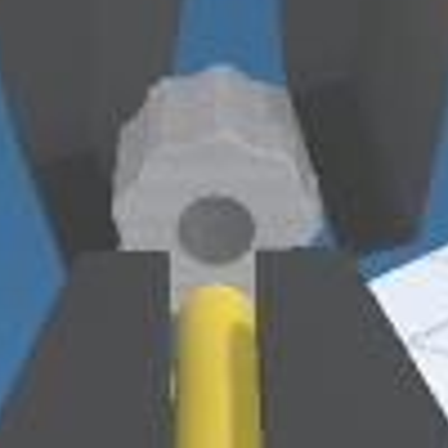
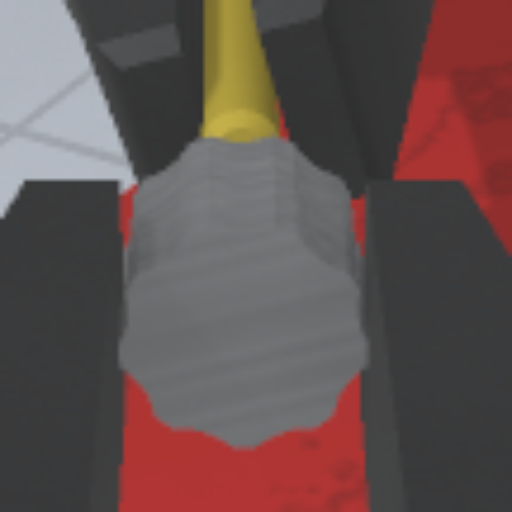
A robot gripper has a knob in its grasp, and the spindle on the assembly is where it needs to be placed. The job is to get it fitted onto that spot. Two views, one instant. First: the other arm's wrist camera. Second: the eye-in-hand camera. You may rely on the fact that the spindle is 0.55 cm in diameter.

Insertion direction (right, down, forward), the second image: [0.02, -0.42, 0.91]
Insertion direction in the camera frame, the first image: [-0.03, 0.42, -0.91]
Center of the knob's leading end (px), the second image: [242, 237]
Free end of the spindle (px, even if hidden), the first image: [216, 314]
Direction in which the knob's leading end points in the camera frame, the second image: [0.02, -0.42, 0.91]
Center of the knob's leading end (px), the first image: [216, 230]
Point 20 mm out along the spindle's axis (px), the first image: [215, 194]
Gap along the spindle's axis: 13.5 mm
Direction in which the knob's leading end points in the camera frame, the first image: [-0.03, 0.42, -0.91]
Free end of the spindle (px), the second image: [241, 151]
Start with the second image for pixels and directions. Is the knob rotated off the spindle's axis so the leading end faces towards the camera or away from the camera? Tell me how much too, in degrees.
0°
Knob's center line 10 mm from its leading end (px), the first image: [215, 175]
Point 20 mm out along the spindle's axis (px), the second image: [242, 284]
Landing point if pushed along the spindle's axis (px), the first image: [216, 314]
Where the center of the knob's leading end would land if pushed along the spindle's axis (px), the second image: [241, 151]
